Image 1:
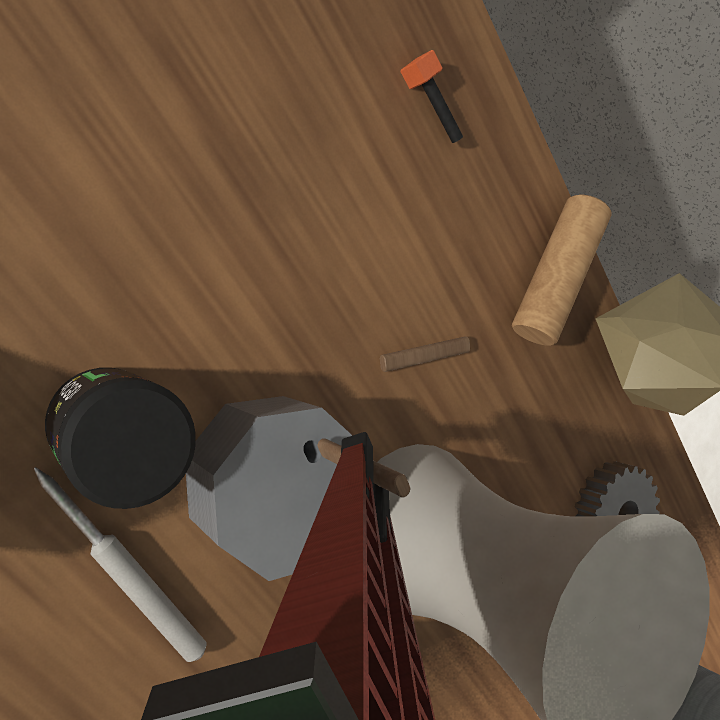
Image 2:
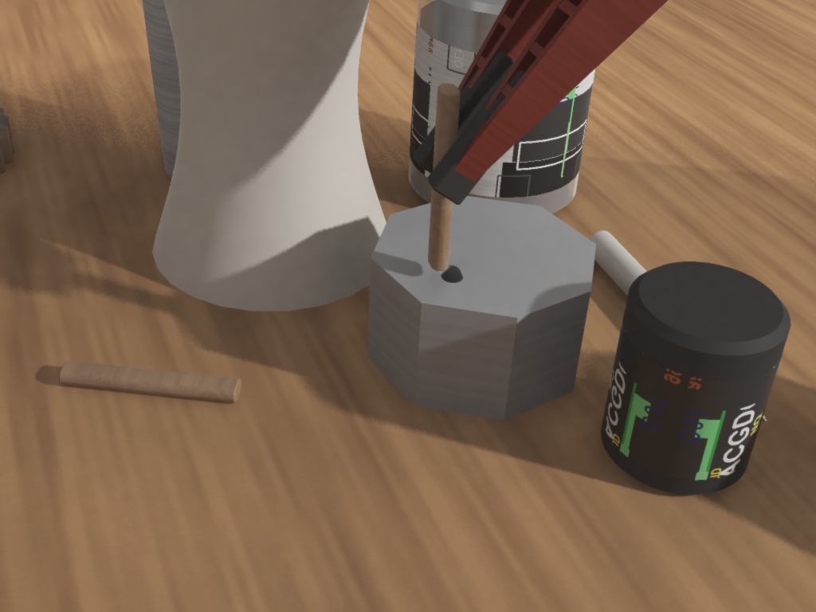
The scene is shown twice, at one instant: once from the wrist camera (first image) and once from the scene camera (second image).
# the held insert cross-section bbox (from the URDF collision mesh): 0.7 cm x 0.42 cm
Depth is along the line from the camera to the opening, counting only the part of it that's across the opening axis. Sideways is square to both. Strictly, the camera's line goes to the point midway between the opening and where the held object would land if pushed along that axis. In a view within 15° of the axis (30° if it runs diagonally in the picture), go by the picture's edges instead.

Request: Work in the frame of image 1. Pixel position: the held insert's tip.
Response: (324, 447)

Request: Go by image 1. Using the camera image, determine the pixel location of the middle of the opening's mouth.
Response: (312, 451)

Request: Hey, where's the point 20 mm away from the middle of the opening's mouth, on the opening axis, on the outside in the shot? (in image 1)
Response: (342, 464)

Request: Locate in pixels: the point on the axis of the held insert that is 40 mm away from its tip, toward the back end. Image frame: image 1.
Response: (395, 482)

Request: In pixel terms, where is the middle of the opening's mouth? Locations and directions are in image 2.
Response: (450, 273)

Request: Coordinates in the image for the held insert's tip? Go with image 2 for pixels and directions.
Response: (437, 264)

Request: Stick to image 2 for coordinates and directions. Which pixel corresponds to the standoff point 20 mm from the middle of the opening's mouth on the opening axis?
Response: (457, 200)

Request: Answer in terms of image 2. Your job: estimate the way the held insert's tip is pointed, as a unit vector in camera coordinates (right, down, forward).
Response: [-0.04, 0.85, 0.53]

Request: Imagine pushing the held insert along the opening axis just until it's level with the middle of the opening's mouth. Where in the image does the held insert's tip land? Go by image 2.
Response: (437, 274)

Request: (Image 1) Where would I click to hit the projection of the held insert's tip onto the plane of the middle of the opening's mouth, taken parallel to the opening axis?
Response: (320, 446)

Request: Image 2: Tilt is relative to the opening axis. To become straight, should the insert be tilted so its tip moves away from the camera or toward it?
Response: It should be tilted so its tip moves away from the camera.

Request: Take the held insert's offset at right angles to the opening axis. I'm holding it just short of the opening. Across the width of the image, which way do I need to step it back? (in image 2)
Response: To the right.

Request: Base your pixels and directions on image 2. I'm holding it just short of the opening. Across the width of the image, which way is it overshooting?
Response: To the left.

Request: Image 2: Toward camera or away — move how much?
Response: 0.9 mm away from the camera.

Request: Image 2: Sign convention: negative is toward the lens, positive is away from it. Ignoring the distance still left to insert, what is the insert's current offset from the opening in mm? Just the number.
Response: -0.9

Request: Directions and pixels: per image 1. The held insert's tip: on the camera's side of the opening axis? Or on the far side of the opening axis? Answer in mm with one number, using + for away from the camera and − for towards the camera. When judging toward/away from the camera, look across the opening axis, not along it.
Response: 2.1

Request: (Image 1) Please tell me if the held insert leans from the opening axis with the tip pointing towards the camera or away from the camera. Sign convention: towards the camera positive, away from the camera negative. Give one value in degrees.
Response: 2

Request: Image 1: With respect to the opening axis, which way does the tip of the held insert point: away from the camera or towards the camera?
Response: Towards
